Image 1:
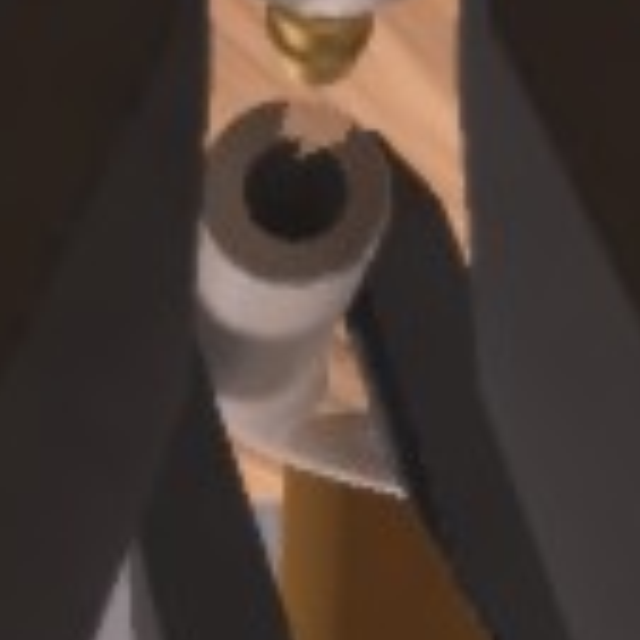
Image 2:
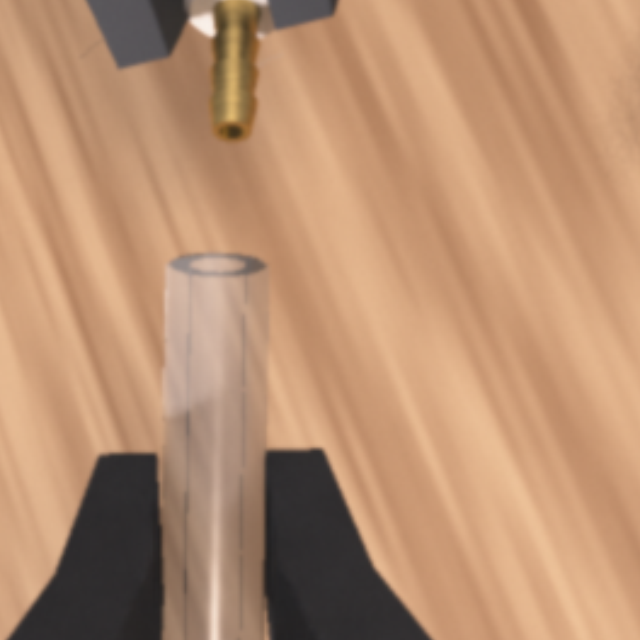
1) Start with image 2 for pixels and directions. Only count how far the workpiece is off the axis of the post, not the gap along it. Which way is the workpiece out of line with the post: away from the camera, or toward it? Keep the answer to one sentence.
It is out of line toward the camera.

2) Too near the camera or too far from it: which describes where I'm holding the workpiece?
Too near the camera.

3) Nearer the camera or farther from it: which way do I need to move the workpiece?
Farther from it.

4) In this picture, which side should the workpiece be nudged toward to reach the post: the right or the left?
It should be nudged toward the right.

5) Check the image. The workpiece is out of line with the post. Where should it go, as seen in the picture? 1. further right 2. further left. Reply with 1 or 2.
1

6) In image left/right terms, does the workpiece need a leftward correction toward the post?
No

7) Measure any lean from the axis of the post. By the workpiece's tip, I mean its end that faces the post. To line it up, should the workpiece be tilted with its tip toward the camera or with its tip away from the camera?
Tilt it 10.6° with its tip away from the camera.

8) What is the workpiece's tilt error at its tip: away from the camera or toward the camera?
The tip is off by 10.6° toward the camera.

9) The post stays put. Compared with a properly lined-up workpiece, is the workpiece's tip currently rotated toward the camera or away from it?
The tip is rotated 10.6° toward the camera.
